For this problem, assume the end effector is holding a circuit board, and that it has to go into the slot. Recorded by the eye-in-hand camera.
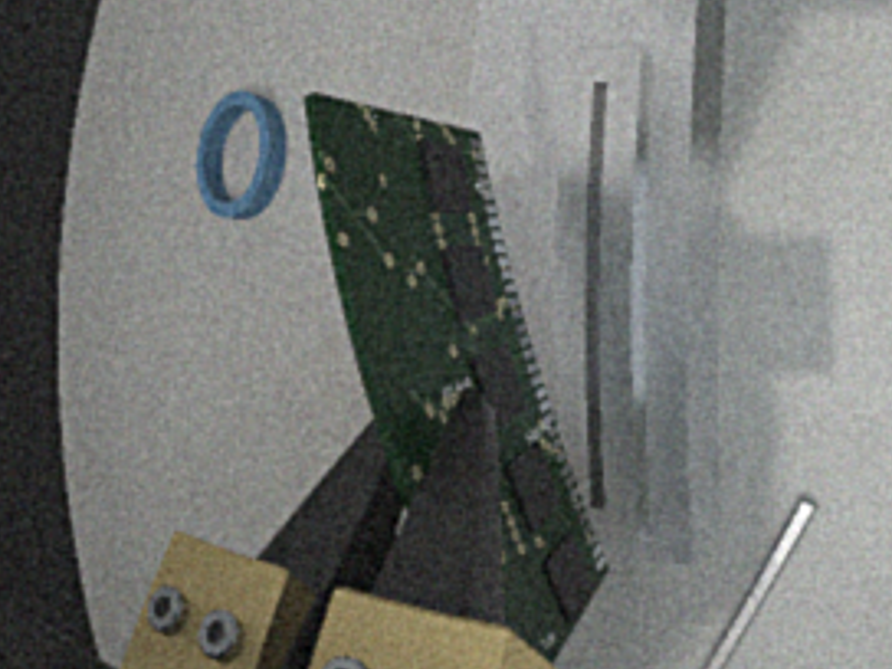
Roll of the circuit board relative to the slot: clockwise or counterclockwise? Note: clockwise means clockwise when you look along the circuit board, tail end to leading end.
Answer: counterclockwise
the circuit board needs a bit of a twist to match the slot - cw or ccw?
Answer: cw
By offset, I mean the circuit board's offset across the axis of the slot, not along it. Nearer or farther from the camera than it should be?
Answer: farther
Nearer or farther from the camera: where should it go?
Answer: nearer
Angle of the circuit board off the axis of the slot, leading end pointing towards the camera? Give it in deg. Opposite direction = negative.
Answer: -5
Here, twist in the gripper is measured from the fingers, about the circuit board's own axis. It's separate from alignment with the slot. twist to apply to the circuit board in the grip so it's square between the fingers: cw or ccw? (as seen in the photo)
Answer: cw
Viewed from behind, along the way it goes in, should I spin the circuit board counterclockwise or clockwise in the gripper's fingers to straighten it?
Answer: clockwise
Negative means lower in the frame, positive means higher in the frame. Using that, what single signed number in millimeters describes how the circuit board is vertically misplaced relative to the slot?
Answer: -8.2 mm
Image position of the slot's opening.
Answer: (592, 297)
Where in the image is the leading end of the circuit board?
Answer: (532, 359)
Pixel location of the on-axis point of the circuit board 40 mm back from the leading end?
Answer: (390, 430)
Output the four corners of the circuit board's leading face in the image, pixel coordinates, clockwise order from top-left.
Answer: (473, 143), (482, 140), (606, 561), (597, 562)
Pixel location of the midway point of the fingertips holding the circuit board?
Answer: (451, 394)
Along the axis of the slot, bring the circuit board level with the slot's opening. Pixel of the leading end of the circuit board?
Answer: (564, 352)
